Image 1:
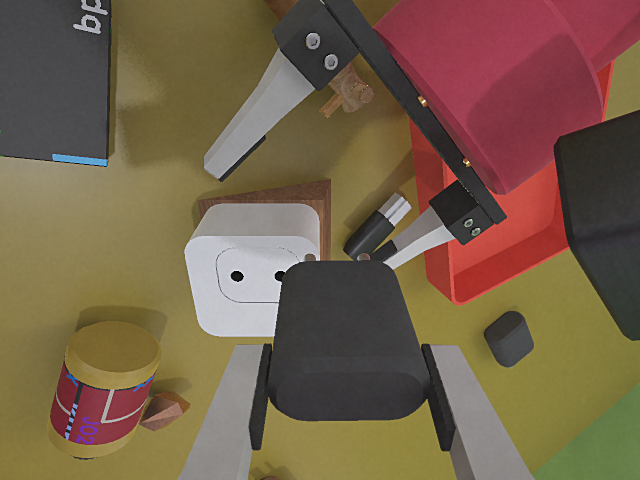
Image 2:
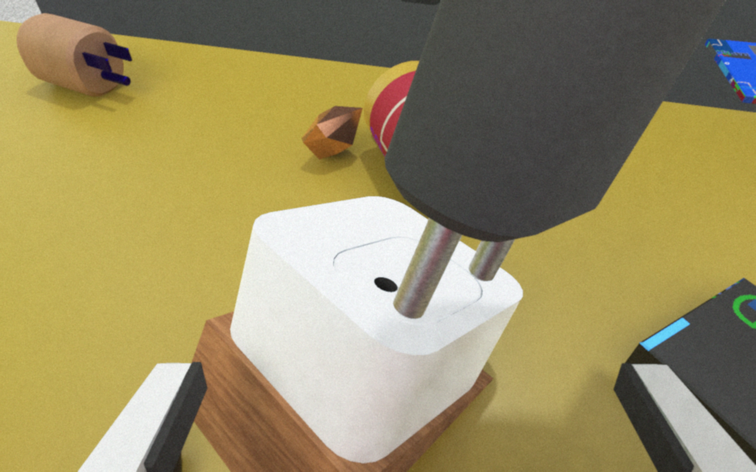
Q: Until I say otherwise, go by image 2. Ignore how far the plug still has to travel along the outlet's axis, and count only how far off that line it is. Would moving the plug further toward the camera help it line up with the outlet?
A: No
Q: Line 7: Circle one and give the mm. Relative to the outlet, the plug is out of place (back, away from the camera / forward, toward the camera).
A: Forward, toward the camera, 39.5 mm
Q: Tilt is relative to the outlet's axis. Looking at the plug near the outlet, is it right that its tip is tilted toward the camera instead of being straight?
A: No
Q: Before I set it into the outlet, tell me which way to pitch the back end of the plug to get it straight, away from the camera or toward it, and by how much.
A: Away from the camera by 2°
